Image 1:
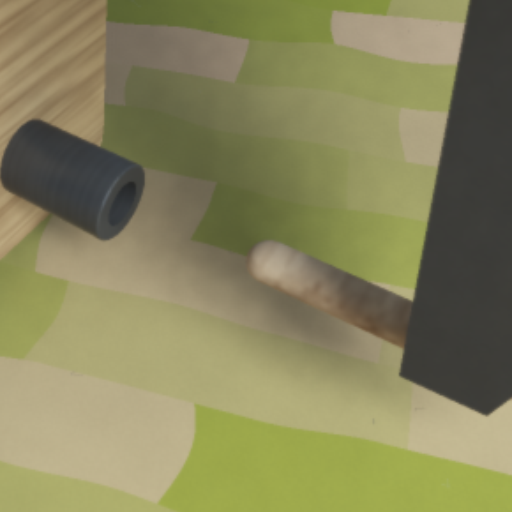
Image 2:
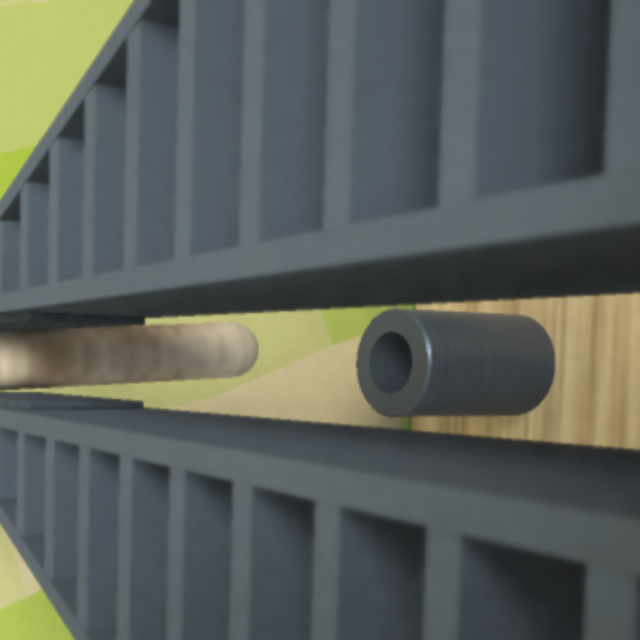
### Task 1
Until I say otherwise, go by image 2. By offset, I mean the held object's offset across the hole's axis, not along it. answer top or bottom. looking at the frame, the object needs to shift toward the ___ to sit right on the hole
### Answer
bottom

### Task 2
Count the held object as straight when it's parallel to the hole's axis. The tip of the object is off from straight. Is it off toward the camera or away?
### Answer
toward

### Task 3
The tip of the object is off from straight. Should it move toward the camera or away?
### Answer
away

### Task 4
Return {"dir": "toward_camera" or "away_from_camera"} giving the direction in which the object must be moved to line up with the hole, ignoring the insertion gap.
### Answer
{"dir": "away_from_camera"}

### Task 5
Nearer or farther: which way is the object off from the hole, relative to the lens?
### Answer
Nearer

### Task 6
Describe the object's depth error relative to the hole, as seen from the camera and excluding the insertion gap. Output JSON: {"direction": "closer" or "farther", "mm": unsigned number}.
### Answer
{"direction": "closer", "mm": 5.0}

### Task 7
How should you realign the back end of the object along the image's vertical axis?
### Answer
Tilt it up
